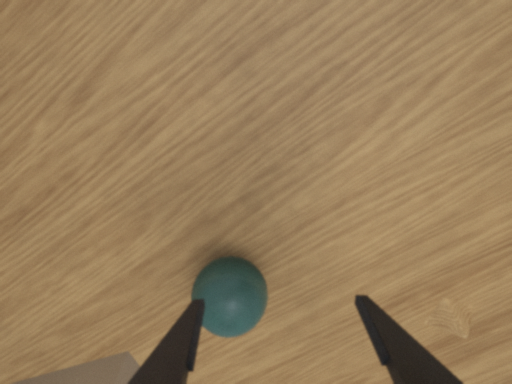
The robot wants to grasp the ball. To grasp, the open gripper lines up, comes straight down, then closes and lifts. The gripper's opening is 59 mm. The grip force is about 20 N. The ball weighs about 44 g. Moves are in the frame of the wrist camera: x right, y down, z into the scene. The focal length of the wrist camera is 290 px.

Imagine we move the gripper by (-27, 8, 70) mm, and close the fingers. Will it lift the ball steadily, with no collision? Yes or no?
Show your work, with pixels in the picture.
Open fingertips: (181, 273) and (274, 271)
Their height above the table: 30 mm
Way in: clear.
The fingers overlap it by 12 mm from their tips.
They meet a corner or a slope.
That's too steep for friction to hold.
Answer: No

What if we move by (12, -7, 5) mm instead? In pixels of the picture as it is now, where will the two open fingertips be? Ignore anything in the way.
(236, 280) and (379, 277)

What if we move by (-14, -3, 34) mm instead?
(188, 271) and (303, 268)

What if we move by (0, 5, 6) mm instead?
(207, 309) and (349, 306)
